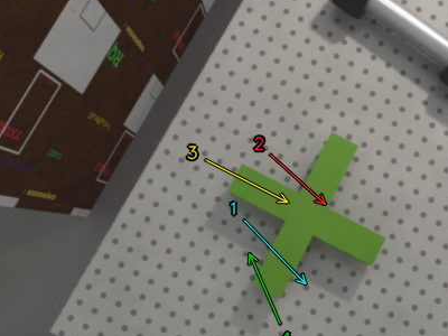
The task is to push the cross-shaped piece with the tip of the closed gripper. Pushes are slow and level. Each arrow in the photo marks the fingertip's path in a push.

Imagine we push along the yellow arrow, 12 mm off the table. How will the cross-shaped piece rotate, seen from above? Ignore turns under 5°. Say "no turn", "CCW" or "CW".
no turn
